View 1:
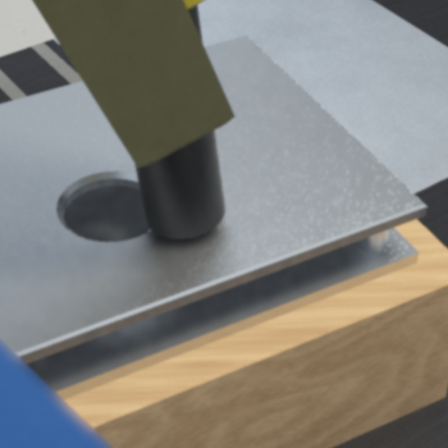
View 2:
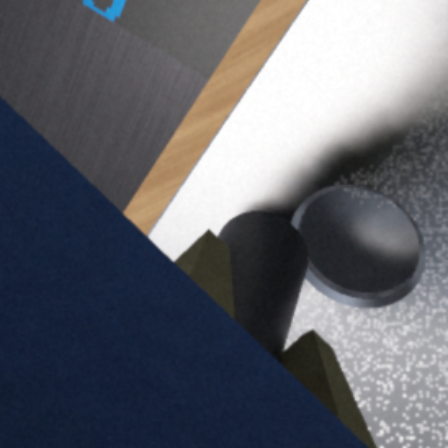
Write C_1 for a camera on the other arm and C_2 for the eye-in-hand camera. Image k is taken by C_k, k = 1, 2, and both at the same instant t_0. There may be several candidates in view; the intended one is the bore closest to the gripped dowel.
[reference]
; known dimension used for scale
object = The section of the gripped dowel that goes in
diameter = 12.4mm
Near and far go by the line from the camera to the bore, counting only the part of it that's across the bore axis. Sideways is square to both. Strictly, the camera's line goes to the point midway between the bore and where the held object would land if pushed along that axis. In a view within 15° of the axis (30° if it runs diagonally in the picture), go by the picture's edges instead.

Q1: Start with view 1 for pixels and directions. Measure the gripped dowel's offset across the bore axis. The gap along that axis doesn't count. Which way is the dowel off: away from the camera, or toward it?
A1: toward
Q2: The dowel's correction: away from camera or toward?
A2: Away from the camera.
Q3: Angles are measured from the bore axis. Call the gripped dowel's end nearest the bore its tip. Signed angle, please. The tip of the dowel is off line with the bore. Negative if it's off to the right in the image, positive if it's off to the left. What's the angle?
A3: -7°
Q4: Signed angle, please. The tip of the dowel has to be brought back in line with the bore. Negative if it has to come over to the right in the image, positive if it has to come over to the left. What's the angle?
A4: 7°
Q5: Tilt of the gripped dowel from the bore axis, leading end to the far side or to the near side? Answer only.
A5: Near side
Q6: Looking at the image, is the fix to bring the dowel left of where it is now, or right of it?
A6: The fix is to bring it left.
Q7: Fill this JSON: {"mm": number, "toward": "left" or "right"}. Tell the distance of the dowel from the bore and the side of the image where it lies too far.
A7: {"mm": 11.4, "toward": "right"}
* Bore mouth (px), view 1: [112, 205]
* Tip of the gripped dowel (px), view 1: [186, 217]
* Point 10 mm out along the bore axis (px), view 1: [108, 154]
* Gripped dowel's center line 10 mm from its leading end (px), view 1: [177, 164]
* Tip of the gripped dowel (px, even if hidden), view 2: [262, 251]
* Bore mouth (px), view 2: [355, 247]
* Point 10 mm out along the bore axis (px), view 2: [336, 289]
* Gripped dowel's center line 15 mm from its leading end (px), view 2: [236, 314]
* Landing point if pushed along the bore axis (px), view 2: [264, 248]
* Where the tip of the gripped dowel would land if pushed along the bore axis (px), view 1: [186, 221]
